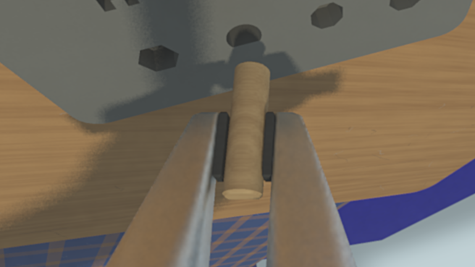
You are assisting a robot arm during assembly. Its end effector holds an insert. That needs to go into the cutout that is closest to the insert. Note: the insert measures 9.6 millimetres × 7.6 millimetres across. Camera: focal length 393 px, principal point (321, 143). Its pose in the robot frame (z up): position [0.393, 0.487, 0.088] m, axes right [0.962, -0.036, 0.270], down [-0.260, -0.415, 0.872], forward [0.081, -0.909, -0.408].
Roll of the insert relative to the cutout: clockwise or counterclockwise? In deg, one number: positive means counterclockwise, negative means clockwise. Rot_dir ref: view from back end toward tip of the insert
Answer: -3
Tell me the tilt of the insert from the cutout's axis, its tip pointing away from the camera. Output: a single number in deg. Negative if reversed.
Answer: -3
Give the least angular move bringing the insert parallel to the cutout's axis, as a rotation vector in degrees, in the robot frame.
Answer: [-2, 16, 0]
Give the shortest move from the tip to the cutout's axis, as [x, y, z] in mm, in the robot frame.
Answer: [-0.1, 1.1, 0.0]
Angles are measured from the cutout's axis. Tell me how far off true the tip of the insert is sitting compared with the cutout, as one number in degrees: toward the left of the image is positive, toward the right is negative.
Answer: -16°
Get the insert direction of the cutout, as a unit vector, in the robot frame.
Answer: [0.00, 0.00, -1.00]
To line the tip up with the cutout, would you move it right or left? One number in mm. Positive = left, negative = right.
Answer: 0.1
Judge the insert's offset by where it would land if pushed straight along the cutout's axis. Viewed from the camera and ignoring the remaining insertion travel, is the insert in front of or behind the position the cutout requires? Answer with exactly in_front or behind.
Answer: behind
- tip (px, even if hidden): (252, 70)
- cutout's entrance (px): (244, 37)
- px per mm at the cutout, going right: 3.5
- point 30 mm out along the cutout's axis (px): (266, 126)
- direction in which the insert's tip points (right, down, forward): [0.00, -0.92, 0.39]
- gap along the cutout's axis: 11.0 mm
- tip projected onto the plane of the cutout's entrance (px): (245, 39)
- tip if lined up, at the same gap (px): (251, 67)
